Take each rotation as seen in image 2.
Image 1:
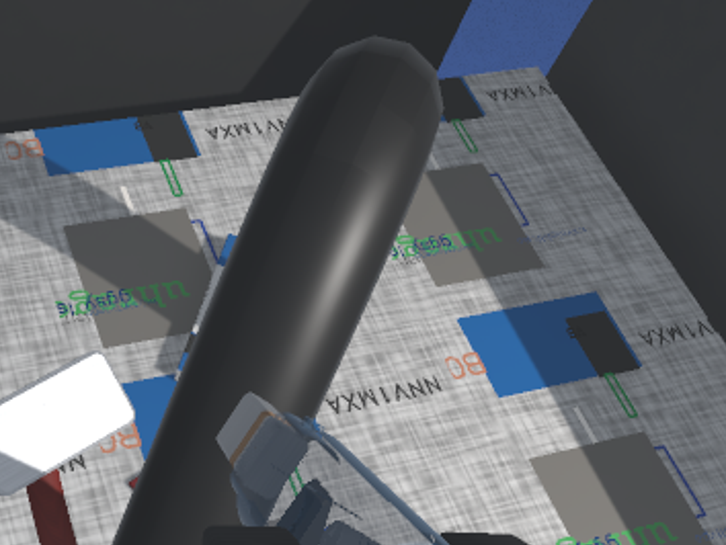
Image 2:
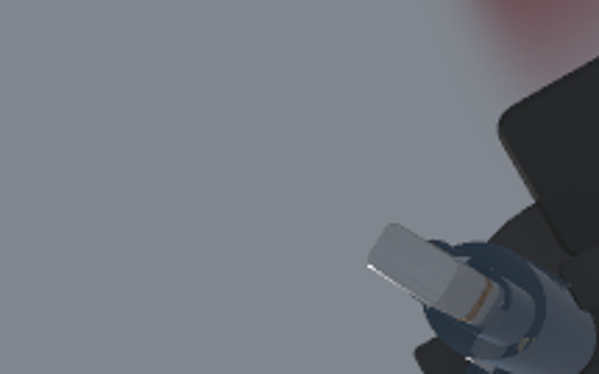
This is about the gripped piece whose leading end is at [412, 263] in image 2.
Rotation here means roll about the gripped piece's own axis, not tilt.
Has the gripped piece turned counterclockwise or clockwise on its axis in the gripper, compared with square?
Counterclockwise
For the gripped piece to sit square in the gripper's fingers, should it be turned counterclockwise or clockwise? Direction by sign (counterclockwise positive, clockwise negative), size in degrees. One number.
-28
